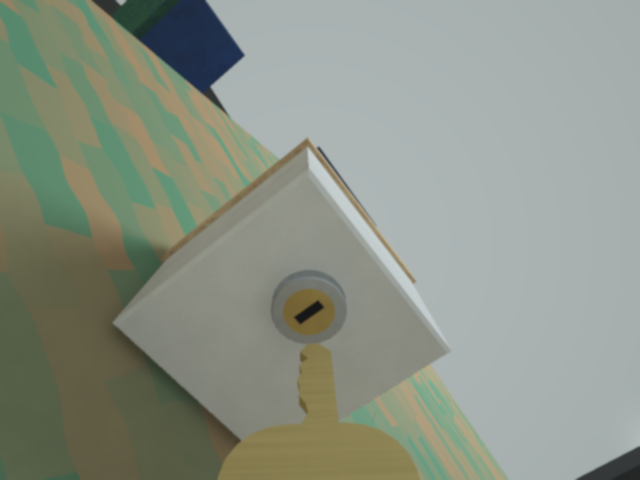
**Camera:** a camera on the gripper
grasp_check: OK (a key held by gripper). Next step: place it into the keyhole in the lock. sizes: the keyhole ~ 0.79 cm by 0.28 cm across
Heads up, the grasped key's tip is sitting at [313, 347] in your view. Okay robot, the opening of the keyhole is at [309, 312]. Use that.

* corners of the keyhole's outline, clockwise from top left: [293, 317], [318, 299], [324, 307], [300, 324]
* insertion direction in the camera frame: [-0.02, -0.33, 0.94]
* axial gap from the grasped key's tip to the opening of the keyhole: 16 mm
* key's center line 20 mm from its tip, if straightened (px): [315, 415]
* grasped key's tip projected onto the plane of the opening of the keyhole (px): [312, 311]
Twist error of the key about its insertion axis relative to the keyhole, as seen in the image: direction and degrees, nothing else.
clockwise 37°
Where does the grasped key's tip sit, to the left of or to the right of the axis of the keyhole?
right
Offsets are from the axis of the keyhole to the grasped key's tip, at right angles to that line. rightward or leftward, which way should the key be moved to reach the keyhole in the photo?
leftward
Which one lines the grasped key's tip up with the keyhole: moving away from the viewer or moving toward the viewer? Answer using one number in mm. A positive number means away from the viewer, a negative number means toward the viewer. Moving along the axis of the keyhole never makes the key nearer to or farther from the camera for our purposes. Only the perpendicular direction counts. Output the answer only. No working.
0
